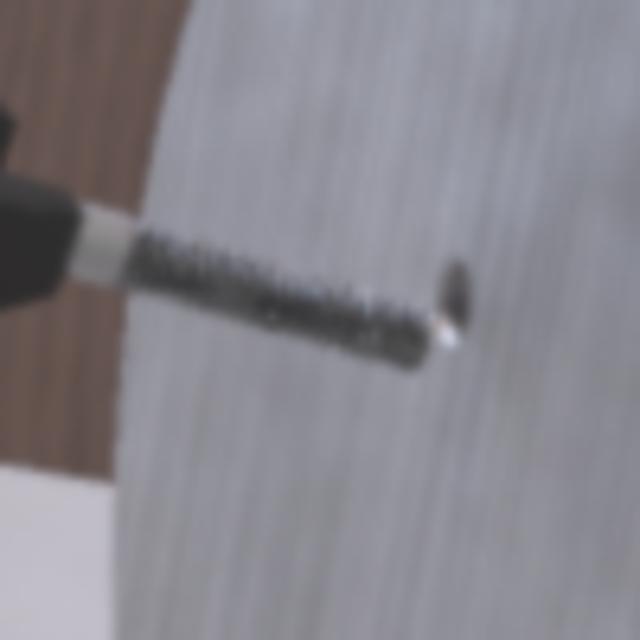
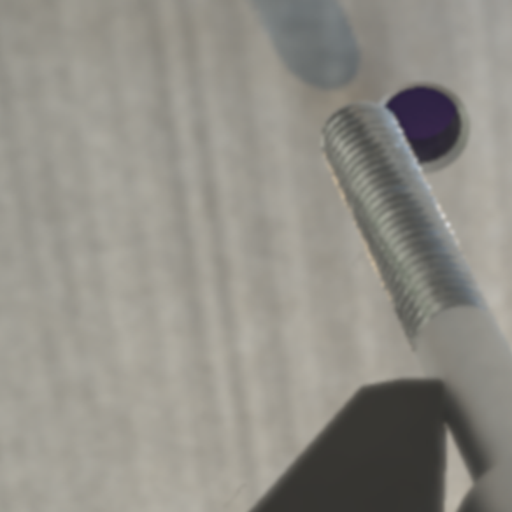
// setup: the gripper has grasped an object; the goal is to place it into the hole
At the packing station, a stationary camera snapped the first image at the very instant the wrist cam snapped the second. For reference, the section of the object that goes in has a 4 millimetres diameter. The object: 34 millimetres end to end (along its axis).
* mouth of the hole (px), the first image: (453,299)
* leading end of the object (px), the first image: (424,342)
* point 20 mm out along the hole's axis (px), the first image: (109,294)
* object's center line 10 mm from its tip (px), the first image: (253,291)
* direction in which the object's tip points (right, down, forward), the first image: [0.92, 0.31, 0.24]
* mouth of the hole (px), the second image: (420,128)
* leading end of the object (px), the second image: (357,133)
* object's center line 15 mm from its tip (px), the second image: (440,306)
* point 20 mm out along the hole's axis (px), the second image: (440,301)
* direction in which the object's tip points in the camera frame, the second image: [-0.31, -0.58, 0.76]
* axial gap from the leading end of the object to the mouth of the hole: 2.7 mm
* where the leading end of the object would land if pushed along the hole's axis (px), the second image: (356,113)
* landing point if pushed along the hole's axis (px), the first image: (469,342)
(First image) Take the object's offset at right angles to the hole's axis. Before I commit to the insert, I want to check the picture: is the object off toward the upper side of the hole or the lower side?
It's off toward the lower side in the picture.
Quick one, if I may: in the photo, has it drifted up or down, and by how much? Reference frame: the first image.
Down, 2.3 mm
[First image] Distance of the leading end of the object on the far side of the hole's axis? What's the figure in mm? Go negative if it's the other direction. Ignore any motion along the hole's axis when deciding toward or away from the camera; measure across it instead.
-2.4
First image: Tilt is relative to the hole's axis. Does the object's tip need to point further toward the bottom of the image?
No
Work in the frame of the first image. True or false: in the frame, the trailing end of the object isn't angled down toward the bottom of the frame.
True
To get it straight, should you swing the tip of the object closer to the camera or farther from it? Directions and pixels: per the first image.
farther
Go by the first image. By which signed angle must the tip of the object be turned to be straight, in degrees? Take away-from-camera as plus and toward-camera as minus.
+7°
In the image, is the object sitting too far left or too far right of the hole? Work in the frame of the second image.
Left
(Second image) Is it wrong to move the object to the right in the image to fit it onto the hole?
No
